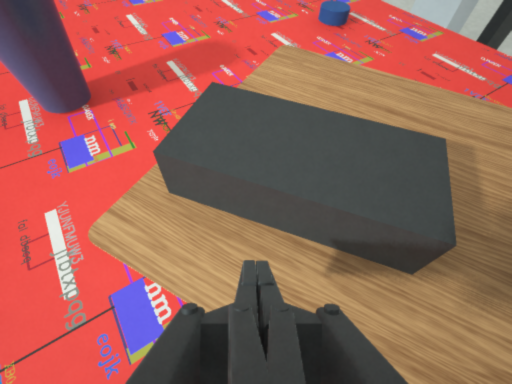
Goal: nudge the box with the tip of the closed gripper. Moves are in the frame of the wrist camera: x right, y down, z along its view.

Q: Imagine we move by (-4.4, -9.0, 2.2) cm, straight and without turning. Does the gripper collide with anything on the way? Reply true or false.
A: false

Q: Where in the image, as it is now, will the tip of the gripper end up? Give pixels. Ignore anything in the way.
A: (181, 118)

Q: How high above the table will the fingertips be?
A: 7.8 cm
